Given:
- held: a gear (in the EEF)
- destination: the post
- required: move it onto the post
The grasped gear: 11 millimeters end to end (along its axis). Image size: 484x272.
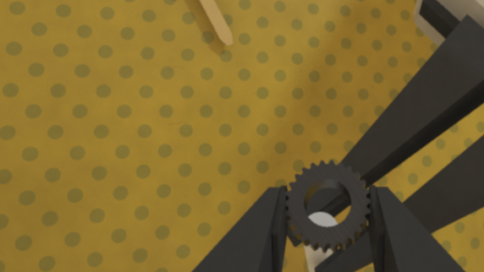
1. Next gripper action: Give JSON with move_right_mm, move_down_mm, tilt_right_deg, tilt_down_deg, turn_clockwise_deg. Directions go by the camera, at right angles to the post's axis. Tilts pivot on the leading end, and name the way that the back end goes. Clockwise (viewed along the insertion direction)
{"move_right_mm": -2.9, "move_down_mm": 3.8, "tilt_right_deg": 2, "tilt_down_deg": -4, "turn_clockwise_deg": 0}

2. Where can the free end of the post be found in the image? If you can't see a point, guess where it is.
(320, 230)

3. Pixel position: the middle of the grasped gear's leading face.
(328, 209)

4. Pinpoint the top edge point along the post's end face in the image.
(320, 212)

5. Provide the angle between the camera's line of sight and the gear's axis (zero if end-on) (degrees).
11.9

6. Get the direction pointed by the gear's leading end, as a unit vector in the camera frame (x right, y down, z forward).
[0.02, 0.47, 0.88]

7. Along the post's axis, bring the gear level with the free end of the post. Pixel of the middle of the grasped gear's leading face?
(328, 219)

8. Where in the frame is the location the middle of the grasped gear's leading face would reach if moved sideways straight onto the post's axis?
(319, 221)
